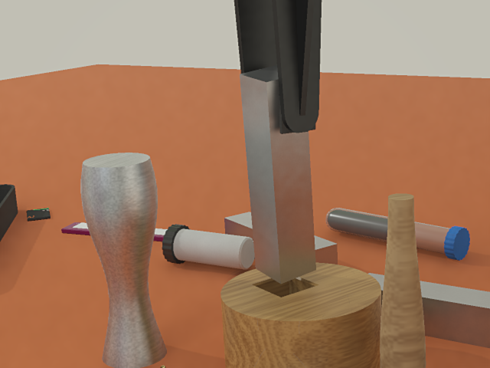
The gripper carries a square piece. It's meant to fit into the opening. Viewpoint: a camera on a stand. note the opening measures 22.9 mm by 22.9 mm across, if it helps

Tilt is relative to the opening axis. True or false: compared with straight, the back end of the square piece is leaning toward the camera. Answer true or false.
true

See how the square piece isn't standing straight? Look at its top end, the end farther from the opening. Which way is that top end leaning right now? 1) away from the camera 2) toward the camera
2

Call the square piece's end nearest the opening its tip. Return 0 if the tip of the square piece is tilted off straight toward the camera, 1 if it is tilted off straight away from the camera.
1

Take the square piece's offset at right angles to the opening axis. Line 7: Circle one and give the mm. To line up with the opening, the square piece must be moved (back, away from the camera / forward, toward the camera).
Forward, toward the camera, 3.7 mm

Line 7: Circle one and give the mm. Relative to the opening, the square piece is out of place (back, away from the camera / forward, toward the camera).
Back, away from the camera, 3.7 mm

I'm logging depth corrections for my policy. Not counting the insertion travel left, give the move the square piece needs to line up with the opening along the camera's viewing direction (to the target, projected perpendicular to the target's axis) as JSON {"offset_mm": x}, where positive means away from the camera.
{"offset_mm": -3.7}
